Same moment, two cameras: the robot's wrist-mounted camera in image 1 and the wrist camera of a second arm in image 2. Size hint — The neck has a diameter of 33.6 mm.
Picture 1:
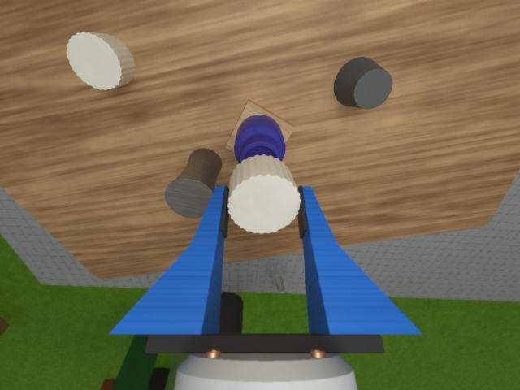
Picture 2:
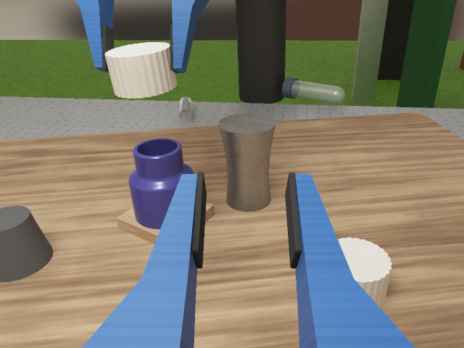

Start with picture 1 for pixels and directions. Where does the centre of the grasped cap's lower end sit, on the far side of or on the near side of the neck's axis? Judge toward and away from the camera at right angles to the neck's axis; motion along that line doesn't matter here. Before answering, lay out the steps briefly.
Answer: Picture 1: leading end at [261, 183], neck at [260, 161]
Picture 2: leading end at [146, 88], neck at [157, 147]
Let g be the gap along the axis, d the offset away from picture 1's camera, and s the offset to the right in picture 1
s ≈ -0.2 mm
In picture 1 it looks 13.4 mm out along the axis: 0.46 g + 0.89 d = 13.4
In picture 2 it looks 37.2 mm out along the axis: 0.92 g + 0.38 d + 0.1 s = 37.2
Solving: g = 43.5 mm, d = -7.4 mm
Answer: near side

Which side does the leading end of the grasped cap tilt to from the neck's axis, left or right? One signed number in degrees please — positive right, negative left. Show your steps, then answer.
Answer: Leading end at [261, 183]
20 mm back along its center line: [264, 202]
If it were straight, that would be at [261, 203]
The difference has a component of 2.2 px right
At about 1.85 px/mm, that's 2.2 / 1.85 = 1.2 mm
Its rear end leans asin(1.2 / 20) = 3° that way, so its leading end points left
Answer: -3

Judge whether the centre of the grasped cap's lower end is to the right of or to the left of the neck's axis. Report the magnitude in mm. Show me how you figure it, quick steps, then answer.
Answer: Leading end at [261, 183], neck at [260, 161]
Gap along the axis ≈ 43.5 mm
Pushed straight on, it lands at [259, 153]
Its miss has a component of 0.2 px left
Scale that way ≈ 1.26 px/mm
Offset = 0.2 / 1.26 = 0.2 mm
Answer: left, 0.2 mm

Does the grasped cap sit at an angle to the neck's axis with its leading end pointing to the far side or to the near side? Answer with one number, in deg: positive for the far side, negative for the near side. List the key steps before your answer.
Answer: If it were straight, the grasped cap would be seen about 33° from end-on
It's seen about 31° from end-on
Its rear end leans 33 - 31 = 2° to the near side, so its leading end points to the far side
Answer: 2
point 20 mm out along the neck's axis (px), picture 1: [261, 174]
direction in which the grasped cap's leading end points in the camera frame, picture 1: [-0.08, -0.53, 0.84]
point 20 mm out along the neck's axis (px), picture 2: [153, 119]
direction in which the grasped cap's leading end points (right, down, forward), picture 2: [0.09, 0.86, 0.50]
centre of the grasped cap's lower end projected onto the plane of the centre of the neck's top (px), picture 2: [155, 151]
